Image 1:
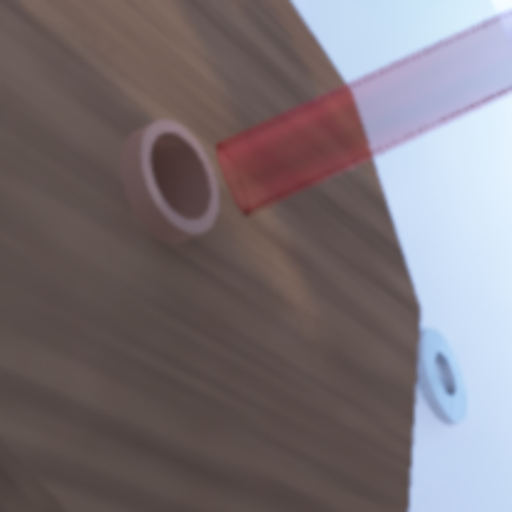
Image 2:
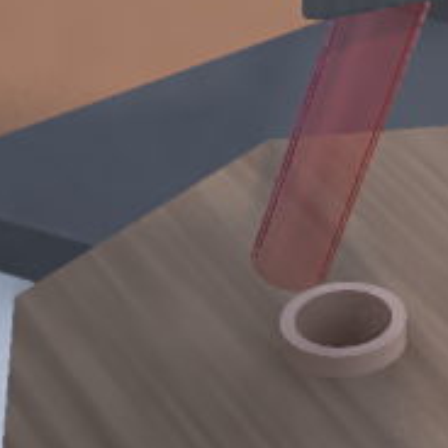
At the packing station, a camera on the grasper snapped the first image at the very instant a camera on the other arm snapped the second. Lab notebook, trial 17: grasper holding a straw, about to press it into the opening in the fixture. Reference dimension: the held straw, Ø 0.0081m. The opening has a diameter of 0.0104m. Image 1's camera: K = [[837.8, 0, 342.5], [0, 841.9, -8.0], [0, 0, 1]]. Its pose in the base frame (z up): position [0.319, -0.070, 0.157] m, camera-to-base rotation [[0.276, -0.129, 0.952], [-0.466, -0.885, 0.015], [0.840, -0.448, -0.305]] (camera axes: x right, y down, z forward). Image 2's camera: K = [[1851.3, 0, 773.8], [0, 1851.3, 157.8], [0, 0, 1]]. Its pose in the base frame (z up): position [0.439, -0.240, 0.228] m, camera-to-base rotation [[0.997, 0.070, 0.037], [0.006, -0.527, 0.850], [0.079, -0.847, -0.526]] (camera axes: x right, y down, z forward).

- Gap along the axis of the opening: 8.3 mm
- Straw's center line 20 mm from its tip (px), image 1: (407, 98)
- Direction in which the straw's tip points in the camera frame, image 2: [-0.40, 0.75, 0.53]

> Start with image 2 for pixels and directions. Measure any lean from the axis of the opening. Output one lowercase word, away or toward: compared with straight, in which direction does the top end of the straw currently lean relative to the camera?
toward

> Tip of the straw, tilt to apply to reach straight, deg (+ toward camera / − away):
8°
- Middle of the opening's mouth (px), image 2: (343, 318)
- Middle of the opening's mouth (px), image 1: (181, 175)

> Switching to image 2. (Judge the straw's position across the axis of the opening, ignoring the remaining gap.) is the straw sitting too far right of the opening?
no

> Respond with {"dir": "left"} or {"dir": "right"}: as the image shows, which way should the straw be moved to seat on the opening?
{"dir": "right"}
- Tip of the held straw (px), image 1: (232, 179)
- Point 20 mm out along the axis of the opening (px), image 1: (330, 102)
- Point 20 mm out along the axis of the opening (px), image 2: (335, 162)

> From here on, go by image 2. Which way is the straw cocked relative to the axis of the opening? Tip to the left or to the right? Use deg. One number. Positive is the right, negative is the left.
-17
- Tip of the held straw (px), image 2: (289, 264)
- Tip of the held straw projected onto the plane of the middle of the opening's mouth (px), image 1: (170, 209)
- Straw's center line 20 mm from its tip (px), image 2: (341, 120)
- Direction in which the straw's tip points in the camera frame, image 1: [-0.91, 0.42, -0.02]
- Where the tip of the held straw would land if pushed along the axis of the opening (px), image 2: (293, 327)
